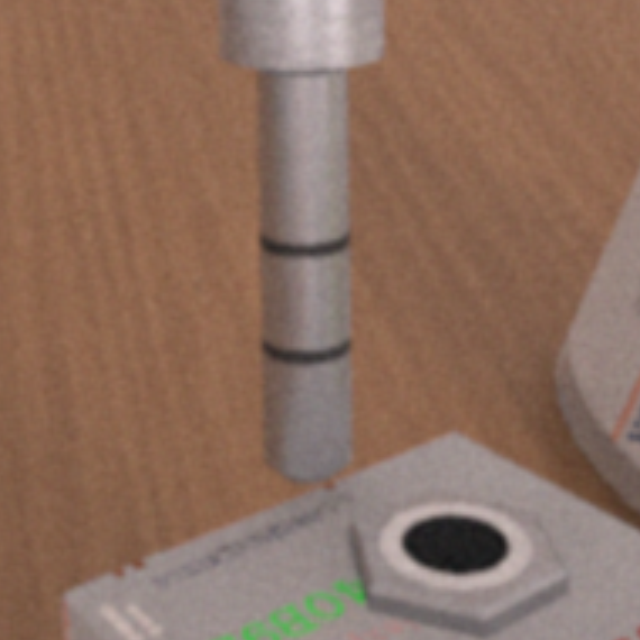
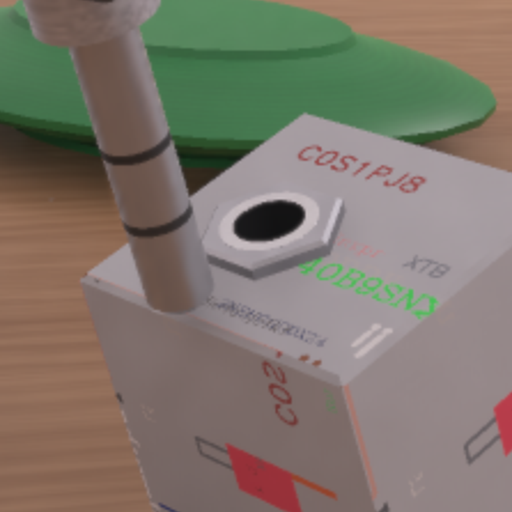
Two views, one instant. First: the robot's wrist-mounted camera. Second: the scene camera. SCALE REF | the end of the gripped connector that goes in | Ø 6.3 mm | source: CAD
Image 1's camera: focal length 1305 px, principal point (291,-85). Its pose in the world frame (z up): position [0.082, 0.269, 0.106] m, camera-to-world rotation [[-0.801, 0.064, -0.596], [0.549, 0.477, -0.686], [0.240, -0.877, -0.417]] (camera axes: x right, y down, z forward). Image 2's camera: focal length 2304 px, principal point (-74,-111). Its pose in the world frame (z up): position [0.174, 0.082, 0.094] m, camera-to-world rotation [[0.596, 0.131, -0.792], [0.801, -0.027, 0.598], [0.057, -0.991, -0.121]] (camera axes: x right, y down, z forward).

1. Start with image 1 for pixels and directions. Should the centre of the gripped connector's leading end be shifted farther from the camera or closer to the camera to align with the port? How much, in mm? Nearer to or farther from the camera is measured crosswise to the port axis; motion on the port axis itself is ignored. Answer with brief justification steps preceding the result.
Image 1: tip at (307,467), port at (455,544)
Image 2: tip at (182,300), port at (269,221)
Let g be the gap along the axis, d the offset away from image 1's camera, and s the offset to the right in image 1
s ≈ -9.9 mm
In image 1 it looks 4.4 mm out along the axis: 0.86 g + 0.51 d + 0.03 s = 4.4
In image 2 it looks -9.4 mm across the axis (right is positive): -1.0 d + 0.04 s = -9.4
Solving: g = 0.1 mm, d = 9.0 mm
=> 9.0 mm closer
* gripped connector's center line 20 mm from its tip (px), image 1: (303,194)
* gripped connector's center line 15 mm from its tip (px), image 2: (140,160)
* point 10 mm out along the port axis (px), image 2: (243,131)
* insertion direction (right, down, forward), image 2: [0.29, 0.89, 0.36]
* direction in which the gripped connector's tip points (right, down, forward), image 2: [0.29, 0.89, 0.36]
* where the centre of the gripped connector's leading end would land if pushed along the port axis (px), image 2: (183,301)
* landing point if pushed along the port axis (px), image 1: (307,469)
